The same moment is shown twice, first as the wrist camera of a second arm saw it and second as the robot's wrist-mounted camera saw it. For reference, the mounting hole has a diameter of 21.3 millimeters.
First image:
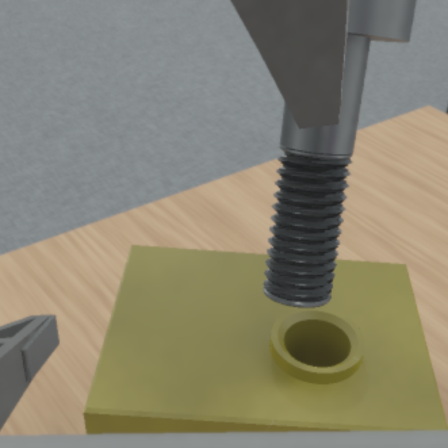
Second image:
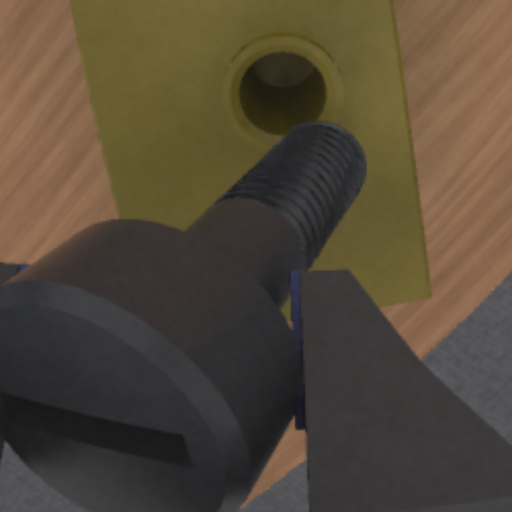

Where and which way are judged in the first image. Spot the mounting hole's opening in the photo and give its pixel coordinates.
(318, 337)
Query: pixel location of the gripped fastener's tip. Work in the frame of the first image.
(296, 295)
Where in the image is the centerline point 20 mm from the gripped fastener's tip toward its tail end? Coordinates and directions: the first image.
(305, 227)
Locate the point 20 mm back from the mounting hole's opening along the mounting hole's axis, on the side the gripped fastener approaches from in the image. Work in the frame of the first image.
(327, 289)
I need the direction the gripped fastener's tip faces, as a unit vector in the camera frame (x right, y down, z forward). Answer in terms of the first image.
[-0.10, 0.94, 0.33]
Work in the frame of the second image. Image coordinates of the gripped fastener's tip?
(323, 162)
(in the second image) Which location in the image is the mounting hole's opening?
(282, 96)
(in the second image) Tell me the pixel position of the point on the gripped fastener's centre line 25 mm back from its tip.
(282, 211)
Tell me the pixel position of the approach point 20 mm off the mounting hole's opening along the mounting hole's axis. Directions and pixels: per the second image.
(282, 121)
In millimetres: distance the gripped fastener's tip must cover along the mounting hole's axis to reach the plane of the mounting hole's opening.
22.9 mm
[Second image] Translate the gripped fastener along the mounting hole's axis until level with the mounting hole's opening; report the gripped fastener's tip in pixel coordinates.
(318, 129)
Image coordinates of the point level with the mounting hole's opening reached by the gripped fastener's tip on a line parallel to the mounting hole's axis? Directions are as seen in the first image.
(288, 352)
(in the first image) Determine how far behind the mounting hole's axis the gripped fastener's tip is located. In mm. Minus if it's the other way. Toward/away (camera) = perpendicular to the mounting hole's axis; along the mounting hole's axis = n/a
-8.6
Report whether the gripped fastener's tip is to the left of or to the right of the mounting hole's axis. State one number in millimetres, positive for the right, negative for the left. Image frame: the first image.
-8.3
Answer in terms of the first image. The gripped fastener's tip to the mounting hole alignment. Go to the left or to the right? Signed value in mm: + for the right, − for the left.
+8.3
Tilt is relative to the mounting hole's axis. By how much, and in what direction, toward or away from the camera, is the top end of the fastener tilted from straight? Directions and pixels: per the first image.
20° away from the camera
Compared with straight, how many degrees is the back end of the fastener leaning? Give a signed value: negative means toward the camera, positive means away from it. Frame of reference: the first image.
+20°
